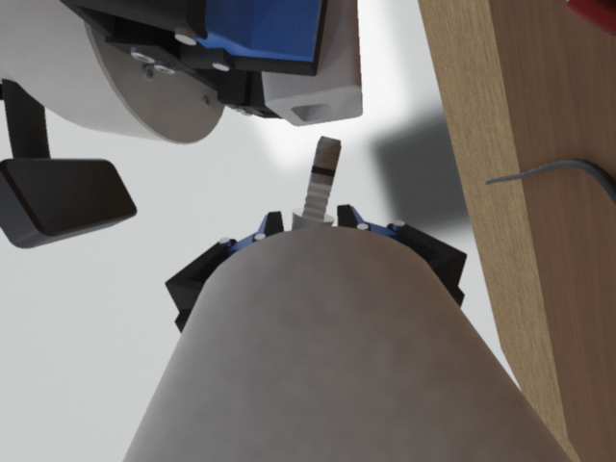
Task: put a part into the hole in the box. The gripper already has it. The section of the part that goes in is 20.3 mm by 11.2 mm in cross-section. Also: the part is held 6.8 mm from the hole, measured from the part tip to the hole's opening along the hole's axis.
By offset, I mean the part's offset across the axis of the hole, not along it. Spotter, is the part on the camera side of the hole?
No
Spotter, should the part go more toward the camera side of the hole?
Yes
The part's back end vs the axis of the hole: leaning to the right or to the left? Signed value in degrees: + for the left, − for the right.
18
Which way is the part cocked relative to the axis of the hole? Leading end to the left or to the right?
right
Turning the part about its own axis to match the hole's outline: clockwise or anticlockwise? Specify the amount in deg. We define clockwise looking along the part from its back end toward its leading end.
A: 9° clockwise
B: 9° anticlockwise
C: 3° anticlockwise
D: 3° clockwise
B
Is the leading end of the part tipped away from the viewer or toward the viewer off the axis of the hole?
toward
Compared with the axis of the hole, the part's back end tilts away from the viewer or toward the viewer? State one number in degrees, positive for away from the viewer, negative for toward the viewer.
6
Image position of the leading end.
[330, 138]
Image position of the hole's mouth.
[314, 113]
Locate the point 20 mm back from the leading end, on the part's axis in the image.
[321, 180]
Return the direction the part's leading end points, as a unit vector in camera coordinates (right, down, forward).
[0.21, -0.93, -0.29]
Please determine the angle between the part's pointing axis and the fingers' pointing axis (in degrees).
78
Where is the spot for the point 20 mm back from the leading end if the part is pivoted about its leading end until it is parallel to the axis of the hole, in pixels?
[334, 181]
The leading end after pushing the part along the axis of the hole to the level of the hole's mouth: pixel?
[329, 123]
